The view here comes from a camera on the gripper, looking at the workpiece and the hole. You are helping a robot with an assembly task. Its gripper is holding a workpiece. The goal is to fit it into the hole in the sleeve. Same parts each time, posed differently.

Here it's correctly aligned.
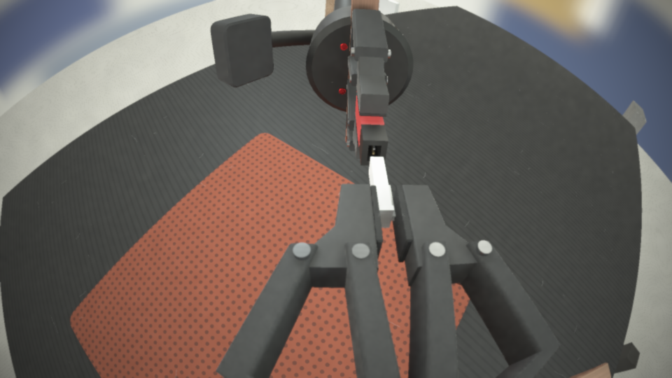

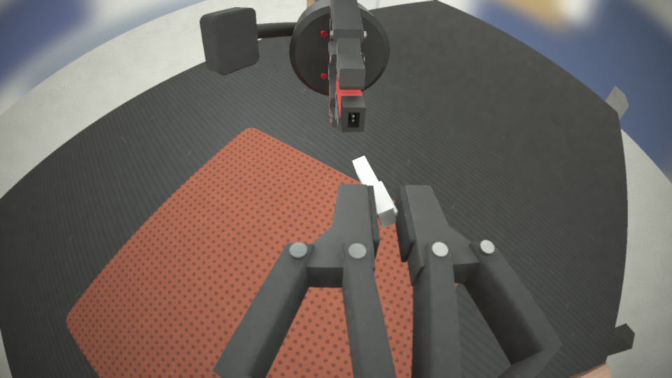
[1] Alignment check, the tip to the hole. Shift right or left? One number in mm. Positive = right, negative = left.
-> 1
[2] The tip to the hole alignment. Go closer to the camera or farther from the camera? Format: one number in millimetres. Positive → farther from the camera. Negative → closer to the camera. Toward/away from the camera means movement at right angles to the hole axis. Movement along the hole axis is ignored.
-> -4
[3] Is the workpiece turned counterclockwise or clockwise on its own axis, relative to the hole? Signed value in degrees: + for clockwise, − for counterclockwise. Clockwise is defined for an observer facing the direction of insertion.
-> -18

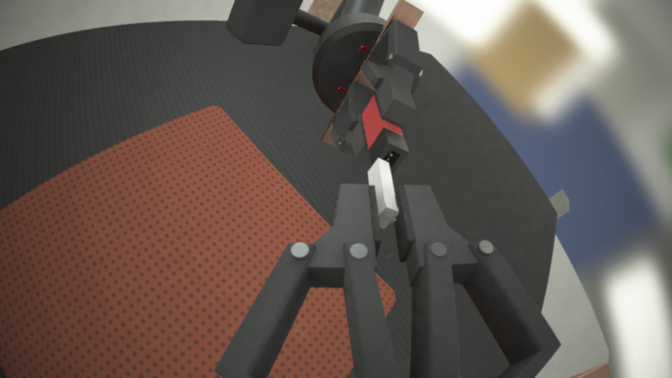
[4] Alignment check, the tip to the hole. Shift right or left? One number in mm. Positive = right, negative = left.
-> 6
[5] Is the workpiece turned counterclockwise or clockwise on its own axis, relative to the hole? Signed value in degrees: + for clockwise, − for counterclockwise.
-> 2

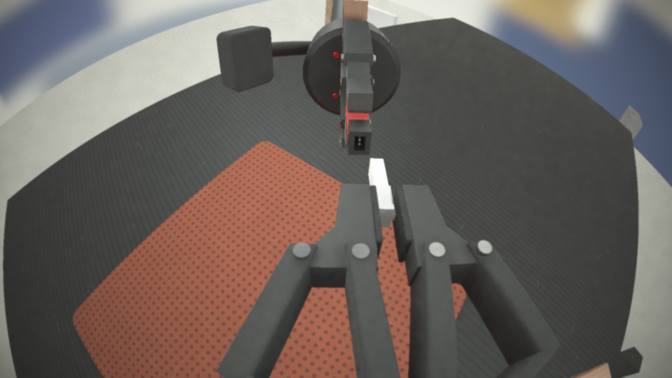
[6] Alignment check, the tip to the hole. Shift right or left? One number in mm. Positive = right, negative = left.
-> -5
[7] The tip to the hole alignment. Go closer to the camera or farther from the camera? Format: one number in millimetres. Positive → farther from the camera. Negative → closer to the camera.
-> 4
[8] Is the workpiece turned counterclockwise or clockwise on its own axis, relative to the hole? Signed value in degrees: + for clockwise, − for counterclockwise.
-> 0
